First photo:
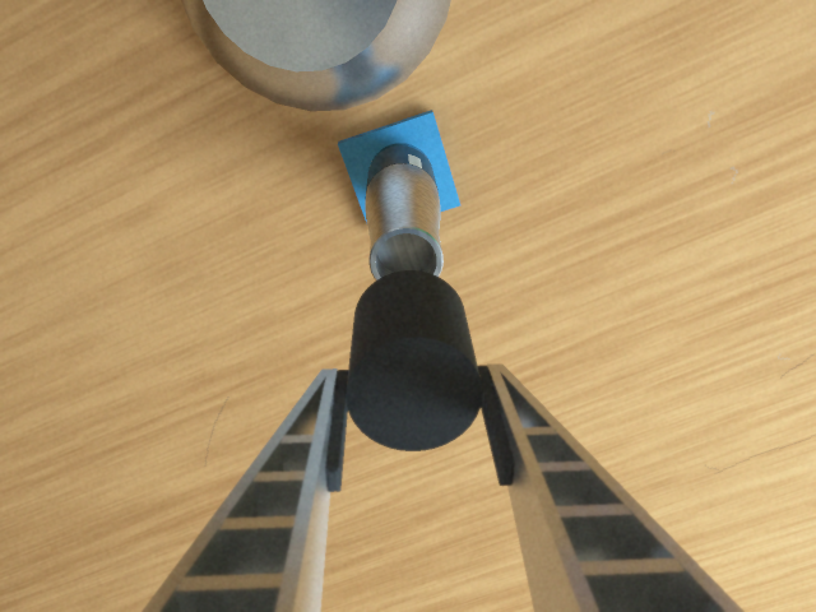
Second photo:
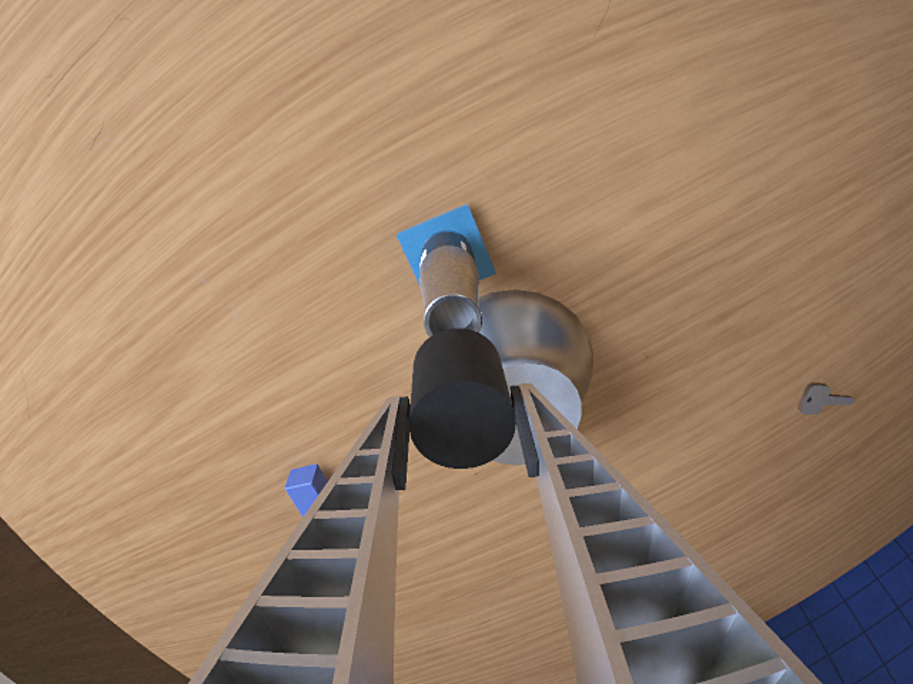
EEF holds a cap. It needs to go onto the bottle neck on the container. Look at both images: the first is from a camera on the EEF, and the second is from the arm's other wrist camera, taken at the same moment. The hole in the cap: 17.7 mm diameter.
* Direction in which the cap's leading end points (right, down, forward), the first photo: [-0.03, -0.45, 0.89]
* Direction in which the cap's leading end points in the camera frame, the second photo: [-0.04, -0.42, 0.91]
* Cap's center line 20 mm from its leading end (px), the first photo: (413,380)
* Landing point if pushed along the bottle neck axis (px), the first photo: (406,262)
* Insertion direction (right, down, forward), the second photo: [-0.04, -0.42, 0.91]
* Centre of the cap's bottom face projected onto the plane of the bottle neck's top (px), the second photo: (453,322)
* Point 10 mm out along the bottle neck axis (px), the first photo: (407,280)
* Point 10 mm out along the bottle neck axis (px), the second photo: (454,336)
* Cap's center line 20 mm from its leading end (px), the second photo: (461,414)
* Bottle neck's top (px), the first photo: (406,262)

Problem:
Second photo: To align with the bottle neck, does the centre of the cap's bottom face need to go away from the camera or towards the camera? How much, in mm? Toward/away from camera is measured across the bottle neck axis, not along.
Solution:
0.0 mm
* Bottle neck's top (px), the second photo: (452,322)
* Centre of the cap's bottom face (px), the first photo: (409,320)
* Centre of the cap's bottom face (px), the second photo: (457,368)

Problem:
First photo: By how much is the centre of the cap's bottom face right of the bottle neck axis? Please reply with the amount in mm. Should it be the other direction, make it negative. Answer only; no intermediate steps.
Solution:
-0.1
